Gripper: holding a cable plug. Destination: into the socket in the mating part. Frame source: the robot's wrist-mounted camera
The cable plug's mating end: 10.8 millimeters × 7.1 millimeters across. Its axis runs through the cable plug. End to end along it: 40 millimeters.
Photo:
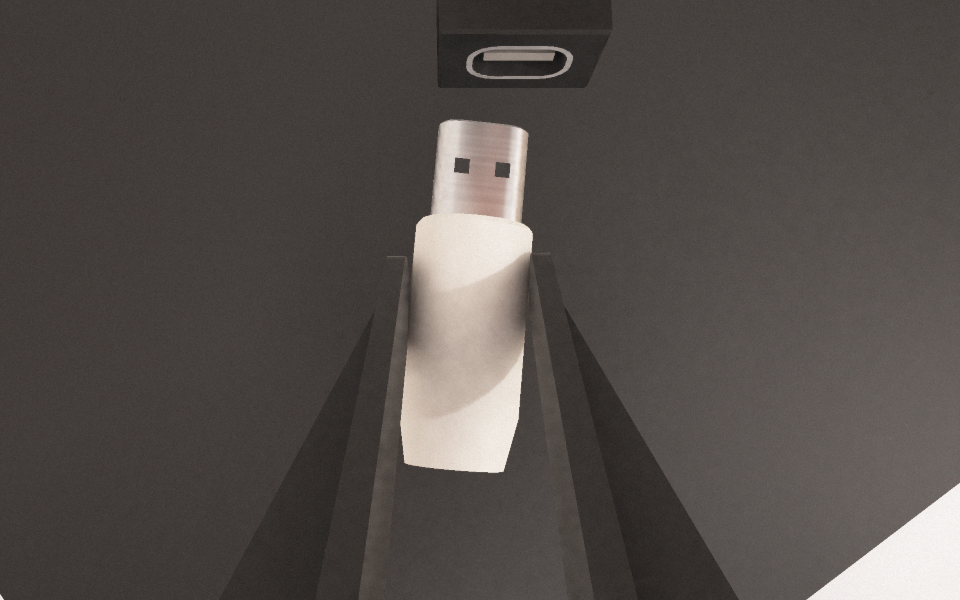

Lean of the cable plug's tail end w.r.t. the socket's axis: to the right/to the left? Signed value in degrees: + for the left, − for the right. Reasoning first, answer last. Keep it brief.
Tip at (483, 131)
30 mm back along its center line: (461, 379)
If it were straight, that would be at (489, 380)
The difference has a component of 28.3 px to the left
At about 8.62 px/mm, that's 28.3 / 8.62 = 3.3 mm
Its tail end leans asin(3.3 / 30) = 6° that way, so its tip points to the right
Answer: 6

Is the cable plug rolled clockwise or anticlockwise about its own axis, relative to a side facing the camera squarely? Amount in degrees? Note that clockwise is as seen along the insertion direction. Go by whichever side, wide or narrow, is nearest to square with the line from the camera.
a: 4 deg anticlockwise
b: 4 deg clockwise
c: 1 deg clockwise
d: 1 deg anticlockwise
b

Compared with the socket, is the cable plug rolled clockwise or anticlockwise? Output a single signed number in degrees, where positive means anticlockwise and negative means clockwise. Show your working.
Across its tip, its midline runs from (438, 126) to (527, 136)
Matched to the socket, that would run from (438, 126) to (527, 135)
So it's rolled about 2° clockwise
Answer: -2

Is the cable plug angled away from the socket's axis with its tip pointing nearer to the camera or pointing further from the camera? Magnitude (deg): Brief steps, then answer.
Tip at (483, 131)
30 mm back along its center line: (461, 379)
If it were straight, that would be at (489, 380)
The difference has a component of 0.4 px further from the camera
At about 0.61 px/mm, that's 0.4 / 0.61 = 0.7 mm
Its tail end leans asin(0.7 / 30) = 1° that way, so its tip points nearer to the camera
Answer: 1 deg nearer

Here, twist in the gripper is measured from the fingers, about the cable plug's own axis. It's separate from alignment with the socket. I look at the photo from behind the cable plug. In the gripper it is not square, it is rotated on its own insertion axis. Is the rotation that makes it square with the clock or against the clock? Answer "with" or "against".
against

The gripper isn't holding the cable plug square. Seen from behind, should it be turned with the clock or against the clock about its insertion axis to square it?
It should be turned against the clock.

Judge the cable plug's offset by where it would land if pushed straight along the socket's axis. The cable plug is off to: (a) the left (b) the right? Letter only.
a

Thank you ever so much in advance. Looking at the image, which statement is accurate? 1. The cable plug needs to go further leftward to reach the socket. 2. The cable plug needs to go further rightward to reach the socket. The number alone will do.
2

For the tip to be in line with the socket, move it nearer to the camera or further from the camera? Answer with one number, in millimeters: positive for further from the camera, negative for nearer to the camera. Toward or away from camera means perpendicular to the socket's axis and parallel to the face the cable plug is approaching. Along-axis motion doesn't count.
0.2

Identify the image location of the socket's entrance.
(519, 63)

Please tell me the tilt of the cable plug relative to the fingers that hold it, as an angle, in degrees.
54

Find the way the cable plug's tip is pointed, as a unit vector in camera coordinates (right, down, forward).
[0.09, -0.99, 0.12]

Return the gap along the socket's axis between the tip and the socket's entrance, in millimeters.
8.6

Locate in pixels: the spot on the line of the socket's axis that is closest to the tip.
(521, 130)

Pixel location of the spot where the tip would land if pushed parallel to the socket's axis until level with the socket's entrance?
(481, 63)
